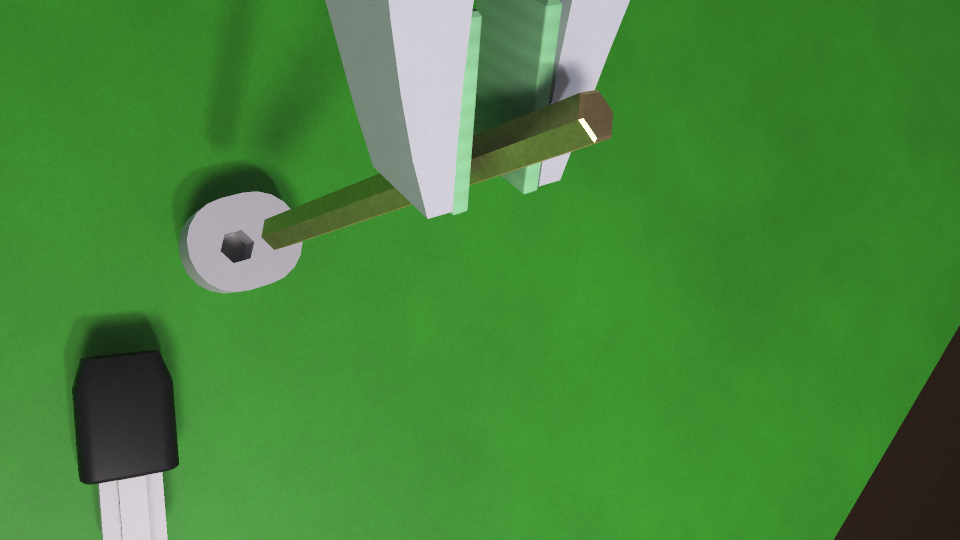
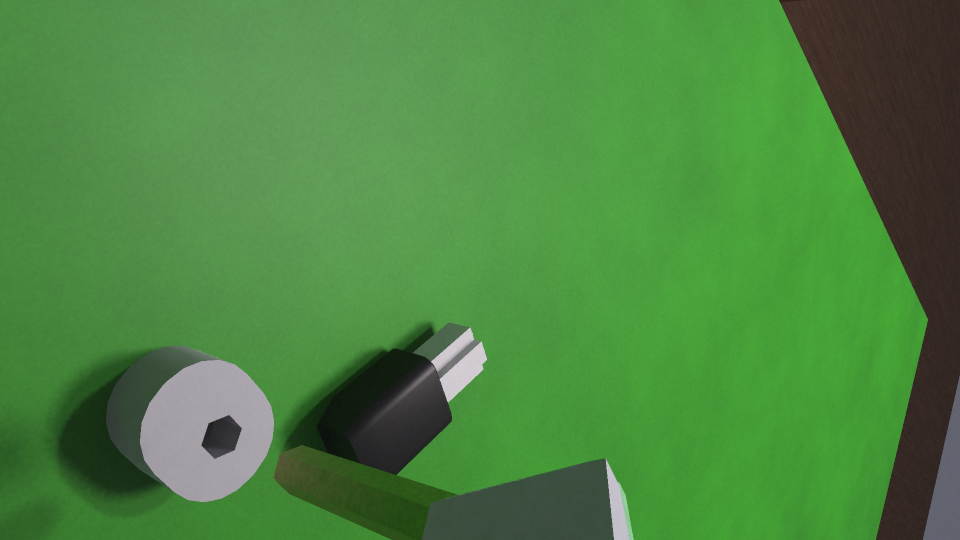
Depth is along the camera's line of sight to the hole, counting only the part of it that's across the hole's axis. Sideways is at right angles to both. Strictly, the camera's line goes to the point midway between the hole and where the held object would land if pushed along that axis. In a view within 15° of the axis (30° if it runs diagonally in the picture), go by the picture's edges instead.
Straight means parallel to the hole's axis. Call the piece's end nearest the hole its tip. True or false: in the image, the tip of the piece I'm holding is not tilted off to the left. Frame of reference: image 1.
False
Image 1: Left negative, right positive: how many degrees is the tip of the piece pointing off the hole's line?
-13°
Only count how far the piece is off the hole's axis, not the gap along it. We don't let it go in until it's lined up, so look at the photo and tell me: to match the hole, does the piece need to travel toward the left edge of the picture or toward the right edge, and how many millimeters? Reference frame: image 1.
Toward the left edge, 2.4 mm
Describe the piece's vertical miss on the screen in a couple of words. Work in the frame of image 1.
Too far up
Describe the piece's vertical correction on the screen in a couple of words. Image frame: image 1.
Move it down
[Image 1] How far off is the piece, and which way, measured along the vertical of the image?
0.9 mm toward the top
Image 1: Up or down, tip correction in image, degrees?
Up 6°
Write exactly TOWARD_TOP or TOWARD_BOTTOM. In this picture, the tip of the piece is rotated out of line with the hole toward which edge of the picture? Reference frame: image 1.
TOWARD_BOTTOM
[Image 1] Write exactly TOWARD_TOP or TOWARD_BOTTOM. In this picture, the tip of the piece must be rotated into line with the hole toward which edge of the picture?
TOWARD_TOP
